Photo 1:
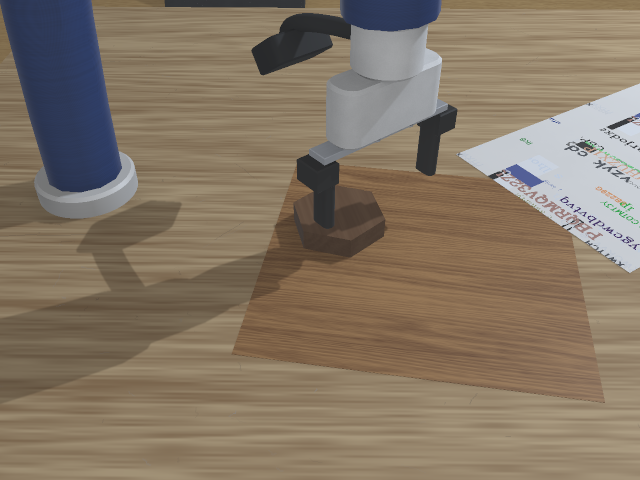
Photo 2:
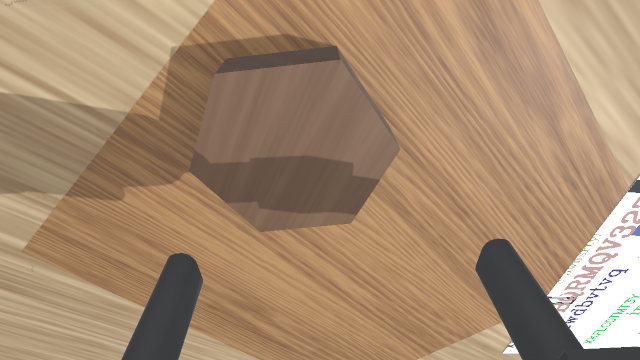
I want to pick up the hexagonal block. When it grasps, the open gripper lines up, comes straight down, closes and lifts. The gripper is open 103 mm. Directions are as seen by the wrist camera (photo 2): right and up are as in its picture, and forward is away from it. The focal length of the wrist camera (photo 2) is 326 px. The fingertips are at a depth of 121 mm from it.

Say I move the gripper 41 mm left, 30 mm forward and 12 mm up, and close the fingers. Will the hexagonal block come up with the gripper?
No
